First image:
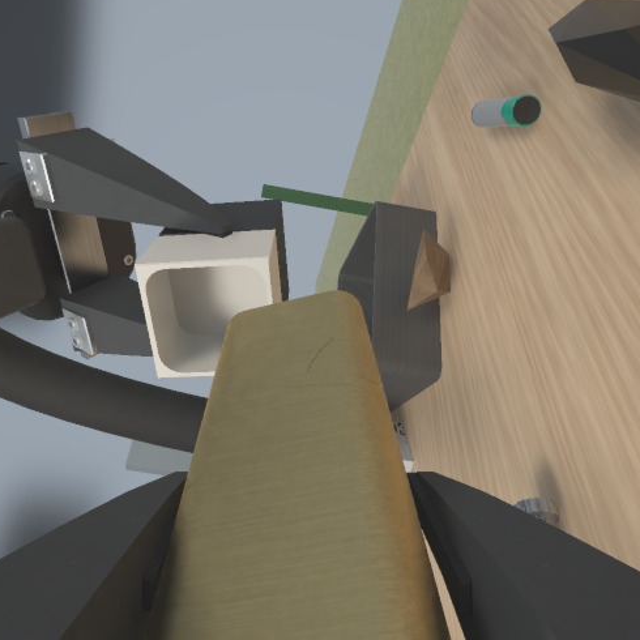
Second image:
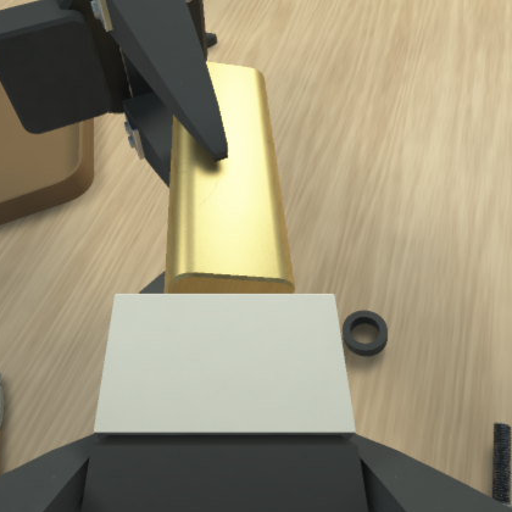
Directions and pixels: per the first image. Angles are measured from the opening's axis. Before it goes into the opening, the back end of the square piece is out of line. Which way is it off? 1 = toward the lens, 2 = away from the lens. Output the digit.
1
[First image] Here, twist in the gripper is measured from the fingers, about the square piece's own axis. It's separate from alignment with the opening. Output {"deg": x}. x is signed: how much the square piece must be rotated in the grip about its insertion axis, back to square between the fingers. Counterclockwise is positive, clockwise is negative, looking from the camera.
{"deg": -13}
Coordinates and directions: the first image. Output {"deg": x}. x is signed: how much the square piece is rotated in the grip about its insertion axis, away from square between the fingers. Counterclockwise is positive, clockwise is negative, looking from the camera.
{"deg": 13}
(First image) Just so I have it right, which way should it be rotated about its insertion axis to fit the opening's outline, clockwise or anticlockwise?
Clockwise
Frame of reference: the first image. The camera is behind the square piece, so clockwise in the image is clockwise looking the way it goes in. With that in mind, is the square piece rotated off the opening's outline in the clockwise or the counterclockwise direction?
It's rotated off in the counterclockwise direction.
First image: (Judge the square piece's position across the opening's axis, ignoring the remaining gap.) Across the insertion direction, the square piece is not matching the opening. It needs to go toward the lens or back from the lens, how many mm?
Back from the lens, 6.7 mm.
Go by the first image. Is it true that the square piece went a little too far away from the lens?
No
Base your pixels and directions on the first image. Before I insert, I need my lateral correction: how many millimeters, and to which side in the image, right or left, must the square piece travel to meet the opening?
24.7 mm, left
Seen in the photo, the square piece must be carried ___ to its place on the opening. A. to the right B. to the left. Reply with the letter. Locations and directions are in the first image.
B
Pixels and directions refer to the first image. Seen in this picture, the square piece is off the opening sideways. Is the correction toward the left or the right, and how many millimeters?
Toward the left, 24.7 mm
